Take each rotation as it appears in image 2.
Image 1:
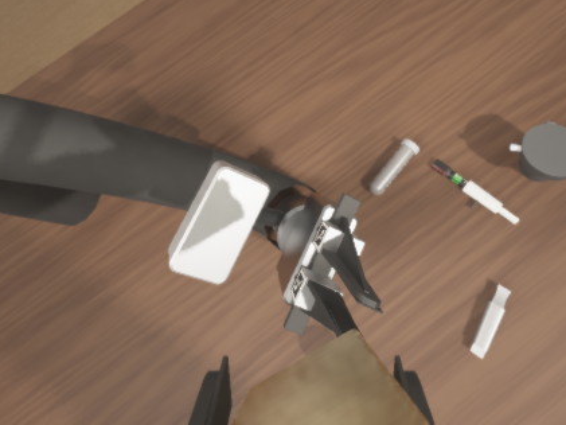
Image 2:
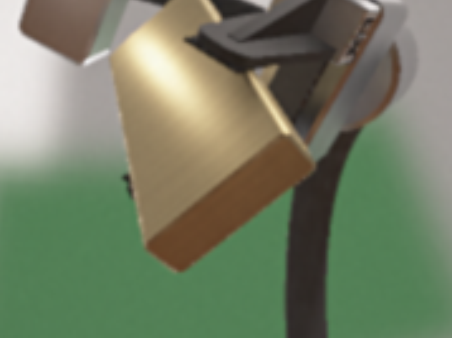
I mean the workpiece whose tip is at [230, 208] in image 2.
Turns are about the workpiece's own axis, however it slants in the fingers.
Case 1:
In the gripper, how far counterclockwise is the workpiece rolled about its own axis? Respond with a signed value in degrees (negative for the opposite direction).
-25
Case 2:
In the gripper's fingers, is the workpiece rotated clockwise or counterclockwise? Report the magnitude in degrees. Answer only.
25 degrees clockwise
